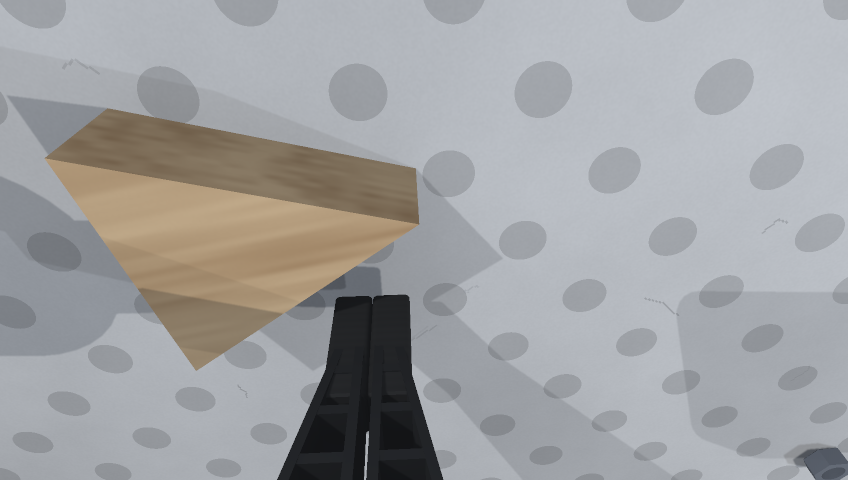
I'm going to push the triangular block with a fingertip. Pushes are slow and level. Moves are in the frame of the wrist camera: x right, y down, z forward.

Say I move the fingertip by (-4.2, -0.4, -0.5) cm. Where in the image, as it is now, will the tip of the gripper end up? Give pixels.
(208, 301)

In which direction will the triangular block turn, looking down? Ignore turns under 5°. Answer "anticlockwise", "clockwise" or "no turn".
clockwise
